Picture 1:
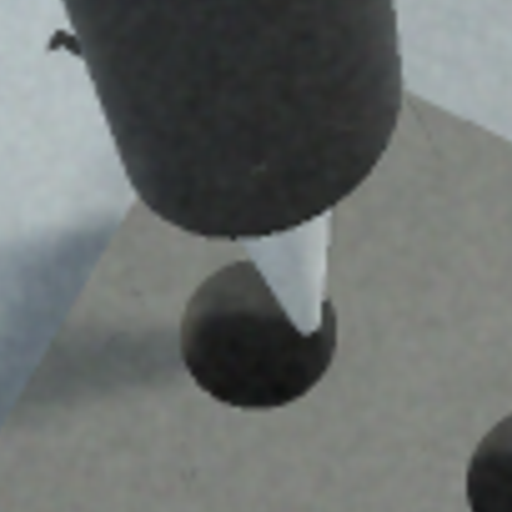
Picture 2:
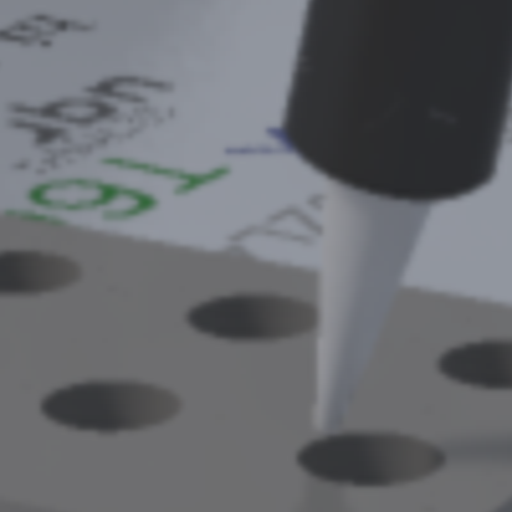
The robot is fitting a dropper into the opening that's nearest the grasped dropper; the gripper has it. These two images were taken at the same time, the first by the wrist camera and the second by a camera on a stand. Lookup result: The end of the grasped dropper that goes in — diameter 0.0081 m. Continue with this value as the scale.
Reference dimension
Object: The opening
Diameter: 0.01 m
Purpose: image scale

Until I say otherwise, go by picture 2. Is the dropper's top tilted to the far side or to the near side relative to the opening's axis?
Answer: near side
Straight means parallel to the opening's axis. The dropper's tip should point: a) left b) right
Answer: b
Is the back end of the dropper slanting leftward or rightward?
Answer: It slants rightward.
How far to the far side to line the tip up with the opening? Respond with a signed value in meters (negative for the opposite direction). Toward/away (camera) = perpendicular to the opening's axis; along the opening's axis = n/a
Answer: -0.0002
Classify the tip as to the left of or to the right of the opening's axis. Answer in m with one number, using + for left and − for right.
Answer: 0.0029
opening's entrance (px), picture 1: [258, 333]
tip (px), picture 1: [307, 321]
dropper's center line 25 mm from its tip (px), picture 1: [245, 57]
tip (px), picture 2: [327, 427]
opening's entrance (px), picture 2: [370, 458]
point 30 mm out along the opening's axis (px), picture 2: [361, 33]
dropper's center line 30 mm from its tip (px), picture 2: [415, 25]
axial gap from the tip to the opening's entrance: 0.0021 m
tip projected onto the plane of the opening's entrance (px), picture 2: [327, 457]
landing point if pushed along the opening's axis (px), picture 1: [304, 336]
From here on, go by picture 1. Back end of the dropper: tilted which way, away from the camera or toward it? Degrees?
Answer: Away from the camera, 3°
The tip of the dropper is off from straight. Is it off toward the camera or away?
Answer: toward
